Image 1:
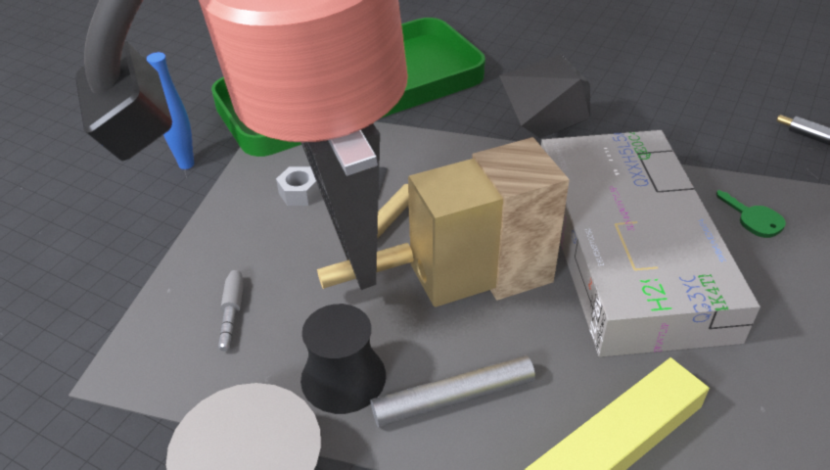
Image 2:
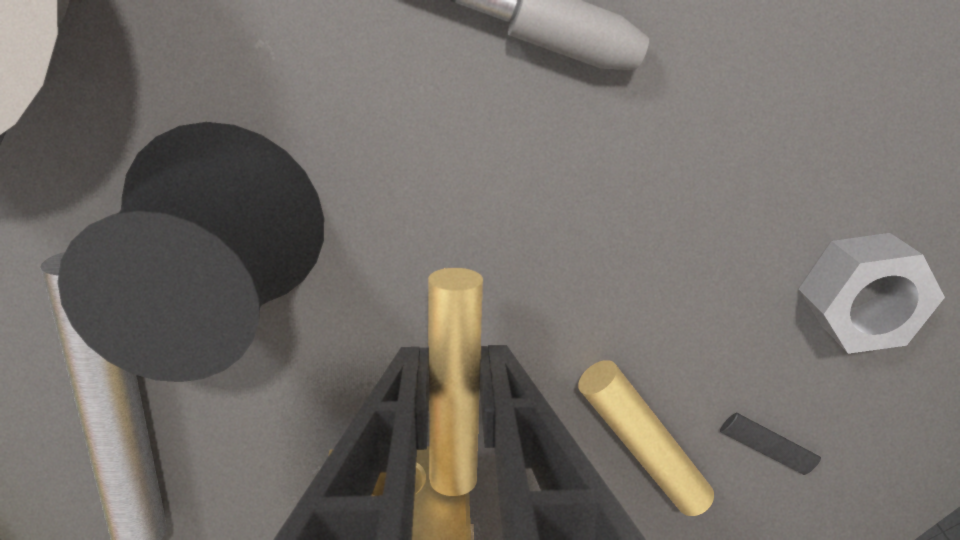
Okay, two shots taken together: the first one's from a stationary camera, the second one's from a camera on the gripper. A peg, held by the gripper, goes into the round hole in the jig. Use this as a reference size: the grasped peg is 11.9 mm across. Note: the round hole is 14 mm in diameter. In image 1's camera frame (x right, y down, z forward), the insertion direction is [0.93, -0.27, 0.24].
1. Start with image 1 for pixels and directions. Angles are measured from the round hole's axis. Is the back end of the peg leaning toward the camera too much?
No
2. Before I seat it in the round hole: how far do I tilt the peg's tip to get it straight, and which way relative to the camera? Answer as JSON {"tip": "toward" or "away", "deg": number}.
{"tip": "away", "deg": 2}
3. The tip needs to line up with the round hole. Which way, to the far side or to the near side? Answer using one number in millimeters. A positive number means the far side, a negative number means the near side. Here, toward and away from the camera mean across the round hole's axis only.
-8.2
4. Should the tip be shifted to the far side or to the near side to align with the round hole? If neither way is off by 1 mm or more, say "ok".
near side
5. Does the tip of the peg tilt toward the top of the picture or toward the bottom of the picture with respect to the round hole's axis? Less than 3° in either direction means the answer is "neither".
neither
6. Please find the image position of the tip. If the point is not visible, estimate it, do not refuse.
[409, 252]
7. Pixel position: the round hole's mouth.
[421, 270]
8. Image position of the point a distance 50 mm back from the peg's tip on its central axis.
[329, 276]
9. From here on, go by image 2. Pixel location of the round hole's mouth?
[395, 478]
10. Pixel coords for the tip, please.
[453, 479]
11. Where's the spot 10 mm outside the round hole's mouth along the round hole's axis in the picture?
[393, 448]
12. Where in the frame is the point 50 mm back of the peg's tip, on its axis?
[455, 302]
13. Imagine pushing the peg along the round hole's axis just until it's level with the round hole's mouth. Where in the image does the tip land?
[453, 483]
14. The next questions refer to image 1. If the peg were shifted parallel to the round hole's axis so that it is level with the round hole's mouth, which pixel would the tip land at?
[411, 251]
